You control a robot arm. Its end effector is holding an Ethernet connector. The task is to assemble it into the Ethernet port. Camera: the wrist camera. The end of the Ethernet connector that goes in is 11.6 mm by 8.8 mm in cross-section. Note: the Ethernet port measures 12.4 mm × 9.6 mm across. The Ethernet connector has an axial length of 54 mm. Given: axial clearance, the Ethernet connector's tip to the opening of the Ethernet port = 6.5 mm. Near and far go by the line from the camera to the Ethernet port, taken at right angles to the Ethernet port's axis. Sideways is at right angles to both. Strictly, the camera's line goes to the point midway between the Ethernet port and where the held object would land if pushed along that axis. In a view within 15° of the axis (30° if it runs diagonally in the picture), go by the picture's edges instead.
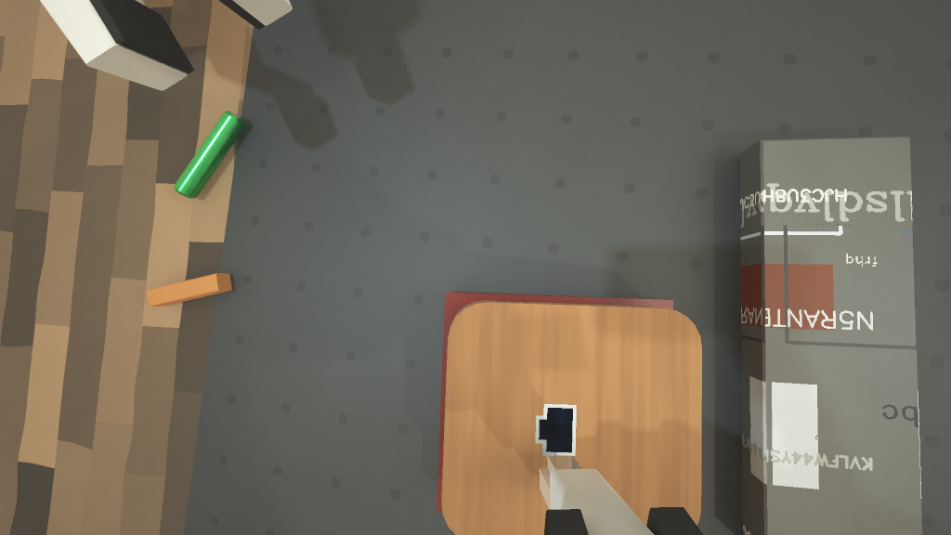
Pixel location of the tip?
[559, 477]
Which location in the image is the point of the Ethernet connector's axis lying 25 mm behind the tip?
[587, 523]
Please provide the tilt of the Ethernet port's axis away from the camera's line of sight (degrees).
22 deg
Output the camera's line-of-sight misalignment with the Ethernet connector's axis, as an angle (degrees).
23 deg
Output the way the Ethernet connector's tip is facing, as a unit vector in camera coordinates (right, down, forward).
[-0.02, 0.14, 0.99]
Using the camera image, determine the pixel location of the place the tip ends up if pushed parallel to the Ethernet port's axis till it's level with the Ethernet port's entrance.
[554, 467]
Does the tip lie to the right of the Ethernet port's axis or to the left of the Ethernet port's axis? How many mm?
left, 7 mm
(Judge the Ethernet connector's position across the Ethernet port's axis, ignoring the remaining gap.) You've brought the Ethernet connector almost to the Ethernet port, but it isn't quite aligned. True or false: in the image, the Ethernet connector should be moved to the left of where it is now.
False
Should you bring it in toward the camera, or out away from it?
In toward the camera
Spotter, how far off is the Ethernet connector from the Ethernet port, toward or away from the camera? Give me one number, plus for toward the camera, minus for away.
-8 mm
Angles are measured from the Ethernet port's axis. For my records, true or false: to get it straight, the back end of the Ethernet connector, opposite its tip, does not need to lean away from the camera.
False
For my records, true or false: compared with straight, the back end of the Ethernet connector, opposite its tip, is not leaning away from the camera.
True
